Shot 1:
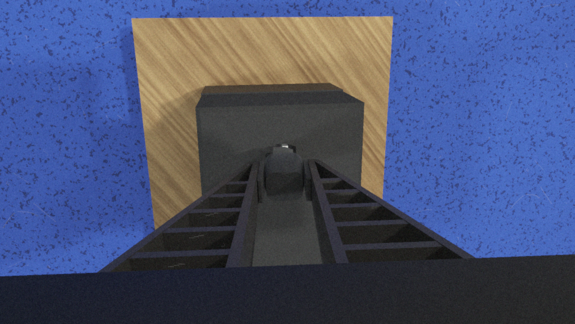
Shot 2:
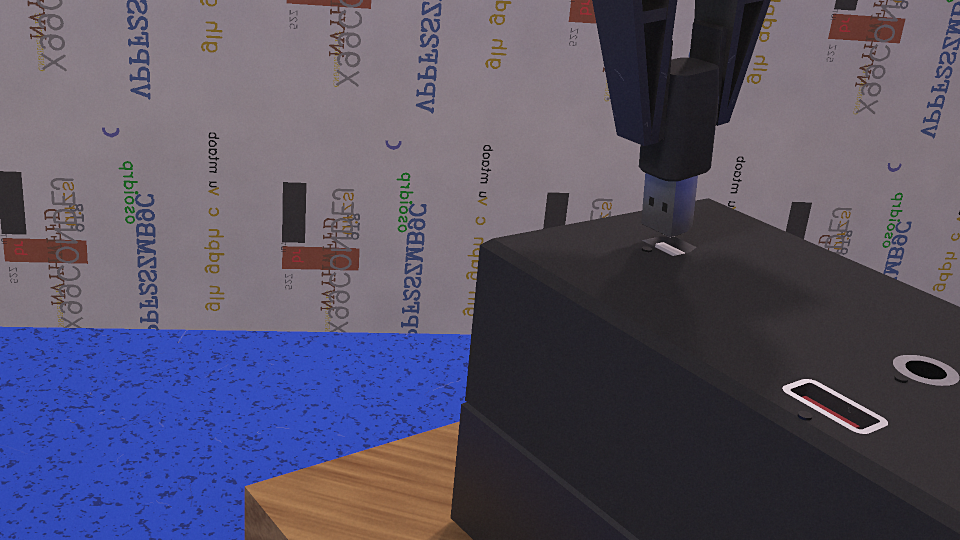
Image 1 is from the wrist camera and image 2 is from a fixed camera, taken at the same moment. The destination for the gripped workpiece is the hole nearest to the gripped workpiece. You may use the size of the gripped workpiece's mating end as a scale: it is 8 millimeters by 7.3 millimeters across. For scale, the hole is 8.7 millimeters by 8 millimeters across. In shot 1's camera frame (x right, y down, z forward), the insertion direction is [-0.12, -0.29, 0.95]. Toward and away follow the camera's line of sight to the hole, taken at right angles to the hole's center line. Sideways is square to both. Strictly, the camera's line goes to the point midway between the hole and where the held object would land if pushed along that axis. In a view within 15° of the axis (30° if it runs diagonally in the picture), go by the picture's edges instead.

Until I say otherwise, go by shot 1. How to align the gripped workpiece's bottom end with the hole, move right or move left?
right

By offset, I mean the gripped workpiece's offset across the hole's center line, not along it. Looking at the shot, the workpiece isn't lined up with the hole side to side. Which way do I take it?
Right

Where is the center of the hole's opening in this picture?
(285, 154)

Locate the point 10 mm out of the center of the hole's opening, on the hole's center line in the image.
(288, 162)

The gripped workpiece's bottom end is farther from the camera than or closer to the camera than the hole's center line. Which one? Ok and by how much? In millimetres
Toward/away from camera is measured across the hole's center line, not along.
0.7 mm closer

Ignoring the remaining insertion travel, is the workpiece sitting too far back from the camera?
No.

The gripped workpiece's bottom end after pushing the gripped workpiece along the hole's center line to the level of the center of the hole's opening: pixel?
(282, 154)

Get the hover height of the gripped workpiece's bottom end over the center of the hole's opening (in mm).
3.9

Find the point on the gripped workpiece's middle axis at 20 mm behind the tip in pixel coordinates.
(283, 173)

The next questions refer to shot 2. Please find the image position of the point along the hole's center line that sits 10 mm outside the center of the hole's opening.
(679, 197)

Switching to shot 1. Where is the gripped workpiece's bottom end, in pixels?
(283, 156)

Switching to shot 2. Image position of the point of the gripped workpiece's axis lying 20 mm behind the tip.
(678, 129)

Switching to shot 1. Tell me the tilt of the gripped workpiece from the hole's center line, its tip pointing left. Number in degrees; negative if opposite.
-5.4

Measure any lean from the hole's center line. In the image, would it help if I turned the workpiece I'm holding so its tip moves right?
No

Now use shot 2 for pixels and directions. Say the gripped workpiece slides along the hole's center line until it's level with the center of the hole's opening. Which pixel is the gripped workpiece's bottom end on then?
(665, 245)

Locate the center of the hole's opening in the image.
(671, 244)

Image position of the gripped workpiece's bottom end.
(668, 226)
